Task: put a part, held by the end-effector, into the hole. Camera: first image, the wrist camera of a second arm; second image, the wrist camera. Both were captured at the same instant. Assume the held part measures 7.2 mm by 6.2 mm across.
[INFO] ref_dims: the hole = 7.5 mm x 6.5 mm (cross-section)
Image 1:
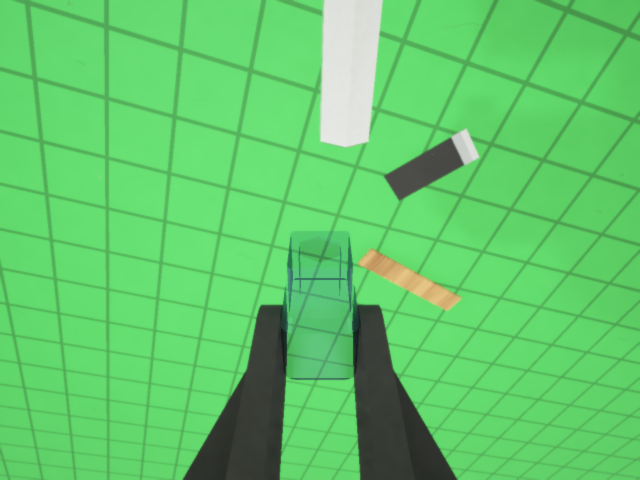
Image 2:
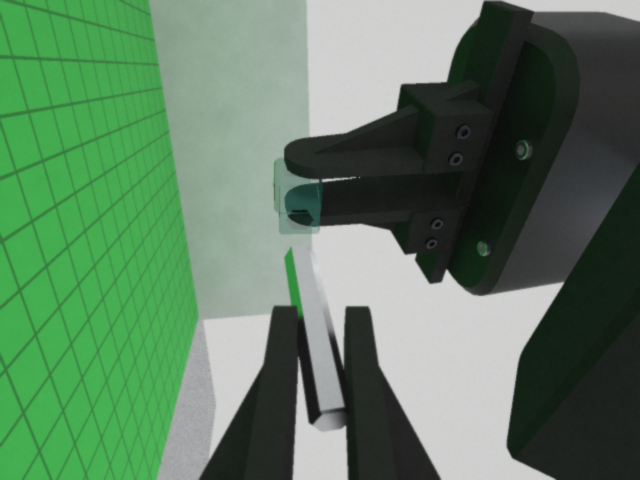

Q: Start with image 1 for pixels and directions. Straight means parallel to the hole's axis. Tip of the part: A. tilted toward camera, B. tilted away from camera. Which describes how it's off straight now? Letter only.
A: B
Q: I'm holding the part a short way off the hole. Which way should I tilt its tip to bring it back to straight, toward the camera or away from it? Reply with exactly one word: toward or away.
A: toward
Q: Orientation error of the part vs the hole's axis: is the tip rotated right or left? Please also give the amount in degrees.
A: Left, 1°
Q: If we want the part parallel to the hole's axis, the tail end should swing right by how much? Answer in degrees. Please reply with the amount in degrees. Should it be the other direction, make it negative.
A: -1
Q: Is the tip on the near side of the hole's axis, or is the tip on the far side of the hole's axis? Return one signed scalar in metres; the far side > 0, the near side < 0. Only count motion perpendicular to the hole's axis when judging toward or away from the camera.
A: 0.0007
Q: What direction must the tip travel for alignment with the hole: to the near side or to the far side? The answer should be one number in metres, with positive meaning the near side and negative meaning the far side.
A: 0.0007
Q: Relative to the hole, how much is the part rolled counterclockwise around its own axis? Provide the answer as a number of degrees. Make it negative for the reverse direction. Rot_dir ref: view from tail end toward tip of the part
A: 2
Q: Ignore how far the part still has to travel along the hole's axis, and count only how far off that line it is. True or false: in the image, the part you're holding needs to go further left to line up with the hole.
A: True
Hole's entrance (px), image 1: (320, 248)
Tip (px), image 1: (343, 139)
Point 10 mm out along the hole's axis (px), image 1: (320, 189)
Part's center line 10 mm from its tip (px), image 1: (348, 59)
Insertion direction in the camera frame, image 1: [0.00, 0.85, 0.53]
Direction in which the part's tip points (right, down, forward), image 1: [-0.02, 0.80, 0.60]
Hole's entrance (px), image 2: (299, 219)
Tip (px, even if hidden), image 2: (299, 254)
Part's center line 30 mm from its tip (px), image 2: (322, 369)
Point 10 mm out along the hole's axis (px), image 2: (301, 244)
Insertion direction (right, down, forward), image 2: [-0.08, -0.64, 0.76]
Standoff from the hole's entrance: 0.0171 m
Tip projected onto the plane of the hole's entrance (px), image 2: (297, 210)
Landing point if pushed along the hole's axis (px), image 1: (339, 246)
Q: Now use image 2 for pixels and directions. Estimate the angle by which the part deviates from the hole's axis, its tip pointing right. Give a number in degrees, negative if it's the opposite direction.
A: -5
